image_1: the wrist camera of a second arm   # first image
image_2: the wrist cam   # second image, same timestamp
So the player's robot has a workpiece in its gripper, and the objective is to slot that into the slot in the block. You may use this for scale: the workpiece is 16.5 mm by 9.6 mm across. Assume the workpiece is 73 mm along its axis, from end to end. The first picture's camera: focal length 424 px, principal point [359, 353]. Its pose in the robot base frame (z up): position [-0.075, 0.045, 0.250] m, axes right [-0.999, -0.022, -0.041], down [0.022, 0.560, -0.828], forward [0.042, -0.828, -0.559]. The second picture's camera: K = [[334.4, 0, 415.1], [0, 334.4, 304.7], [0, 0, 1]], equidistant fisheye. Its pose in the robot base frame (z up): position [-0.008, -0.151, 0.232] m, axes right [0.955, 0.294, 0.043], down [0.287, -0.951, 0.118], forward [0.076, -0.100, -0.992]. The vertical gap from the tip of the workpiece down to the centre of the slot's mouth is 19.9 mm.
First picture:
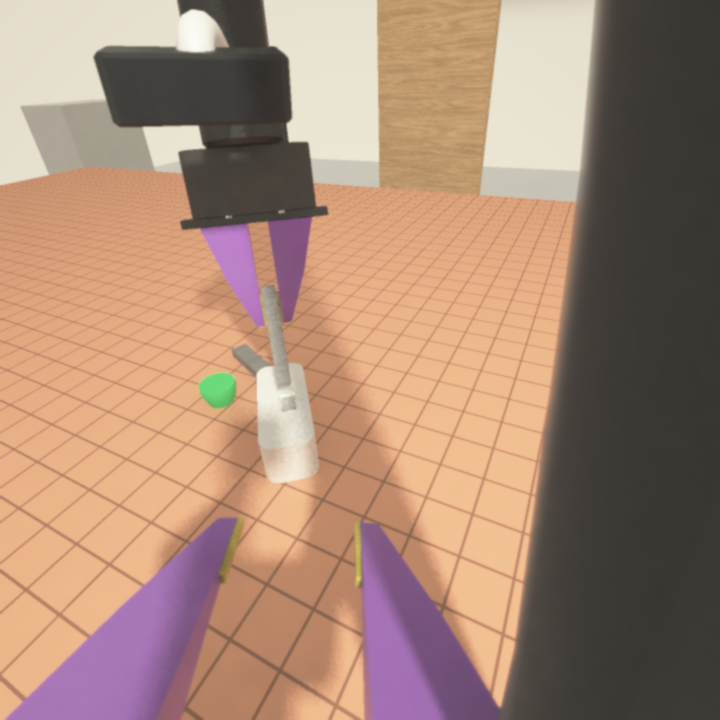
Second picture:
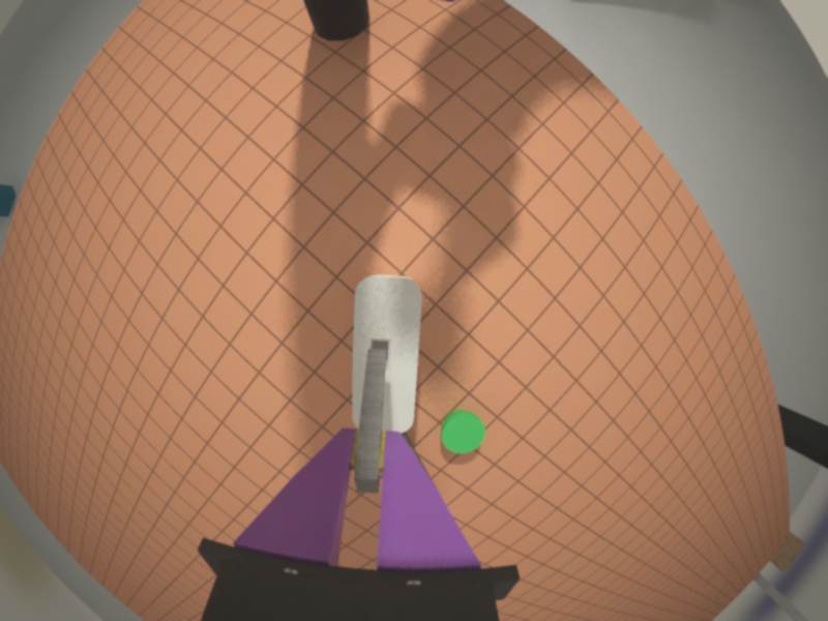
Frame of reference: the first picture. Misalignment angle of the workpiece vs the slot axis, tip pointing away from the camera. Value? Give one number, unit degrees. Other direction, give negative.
-32
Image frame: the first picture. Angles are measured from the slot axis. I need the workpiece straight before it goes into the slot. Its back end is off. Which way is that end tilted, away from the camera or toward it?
Away from the camera.
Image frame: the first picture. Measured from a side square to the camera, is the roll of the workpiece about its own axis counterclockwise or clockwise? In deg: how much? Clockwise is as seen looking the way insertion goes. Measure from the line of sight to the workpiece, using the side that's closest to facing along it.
clockwise, 2°
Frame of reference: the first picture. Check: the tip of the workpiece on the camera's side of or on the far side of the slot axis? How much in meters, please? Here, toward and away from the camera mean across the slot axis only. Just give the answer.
camera's side, 0.0037 m
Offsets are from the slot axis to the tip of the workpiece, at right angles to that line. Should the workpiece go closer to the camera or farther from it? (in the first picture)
Farther
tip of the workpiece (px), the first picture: [284, 384]
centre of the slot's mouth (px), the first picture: [288, 402]
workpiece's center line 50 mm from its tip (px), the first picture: [273, 318]
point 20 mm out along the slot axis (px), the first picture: [284, 381]
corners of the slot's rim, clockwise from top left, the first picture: [280, 396], [294, 393], [296, 408], [281, 410]
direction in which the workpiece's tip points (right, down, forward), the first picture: [0.16, 0.99, 0.05]
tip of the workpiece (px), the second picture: [377, 358]
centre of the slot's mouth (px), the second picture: [379, 355]
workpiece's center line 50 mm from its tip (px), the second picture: [370, 439]
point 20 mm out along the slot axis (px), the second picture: [376, 365]
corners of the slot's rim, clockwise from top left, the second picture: [370, 340], [388, 341], [387, 370], [369, 368]
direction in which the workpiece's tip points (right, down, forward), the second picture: [-0.01, -0.62, 0.78]
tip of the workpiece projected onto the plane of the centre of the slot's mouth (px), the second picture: [379, 349]
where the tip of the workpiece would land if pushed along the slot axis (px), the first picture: [288, 405]
